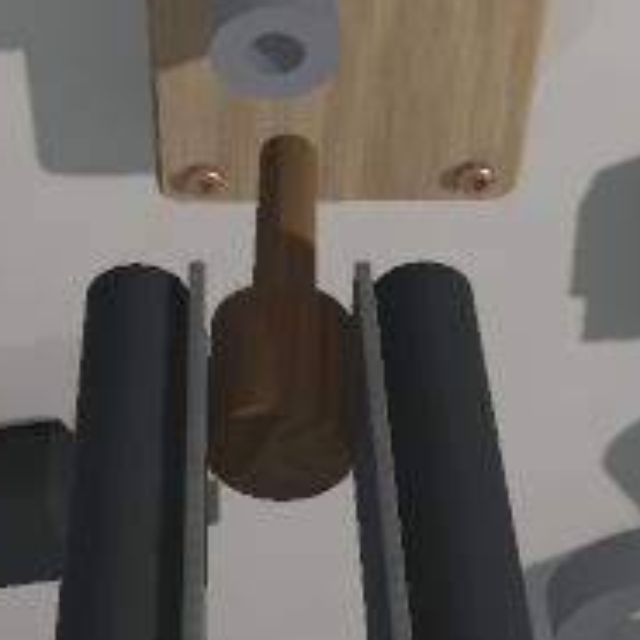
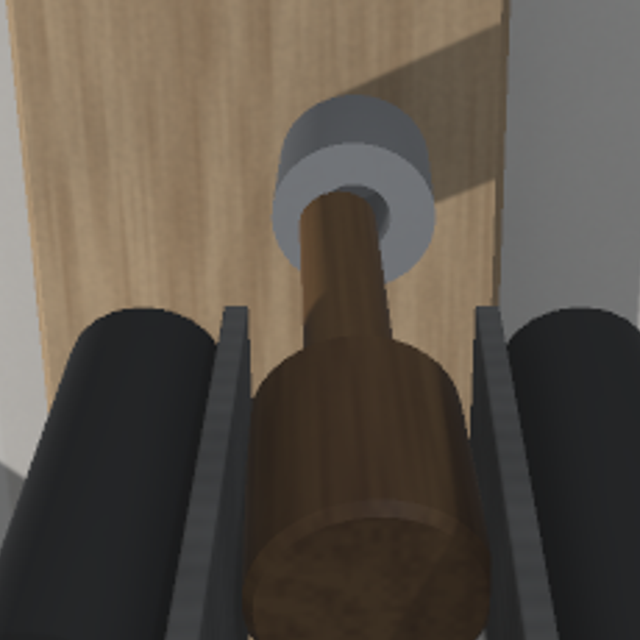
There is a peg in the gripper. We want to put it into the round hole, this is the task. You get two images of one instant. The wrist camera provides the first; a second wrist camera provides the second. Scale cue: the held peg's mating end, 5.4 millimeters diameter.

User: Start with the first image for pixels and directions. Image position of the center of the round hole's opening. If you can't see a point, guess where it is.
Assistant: (275, 54)

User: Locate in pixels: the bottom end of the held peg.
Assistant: (288, 154)

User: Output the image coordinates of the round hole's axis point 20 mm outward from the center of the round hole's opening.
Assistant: (283, 225)

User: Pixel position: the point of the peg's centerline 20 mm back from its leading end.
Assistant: (282, 333)

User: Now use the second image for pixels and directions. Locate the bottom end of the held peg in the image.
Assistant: (337, 224)

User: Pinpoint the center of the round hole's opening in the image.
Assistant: (353, 218)

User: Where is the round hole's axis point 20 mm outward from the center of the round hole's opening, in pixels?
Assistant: (351, 373)

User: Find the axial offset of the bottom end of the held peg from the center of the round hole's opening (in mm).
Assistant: 8.8 mm

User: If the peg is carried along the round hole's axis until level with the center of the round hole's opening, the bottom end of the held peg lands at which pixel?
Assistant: (340, 168)

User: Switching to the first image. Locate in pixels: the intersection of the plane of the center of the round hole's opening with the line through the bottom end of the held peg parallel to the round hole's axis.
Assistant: (285, 84)

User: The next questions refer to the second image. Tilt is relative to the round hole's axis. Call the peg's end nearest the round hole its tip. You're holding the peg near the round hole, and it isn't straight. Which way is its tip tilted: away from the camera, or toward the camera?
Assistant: toward

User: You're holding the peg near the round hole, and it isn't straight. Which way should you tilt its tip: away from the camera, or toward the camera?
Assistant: away

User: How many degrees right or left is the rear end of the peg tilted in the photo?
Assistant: 4° right.

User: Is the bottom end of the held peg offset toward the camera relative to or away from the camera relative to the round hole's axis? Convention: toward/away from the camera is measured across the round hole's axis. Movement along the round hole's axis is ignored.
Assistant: Toward

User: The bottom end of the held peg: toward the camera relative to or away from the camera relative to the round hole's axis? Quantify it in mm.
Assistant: Toward, 4.2 mm
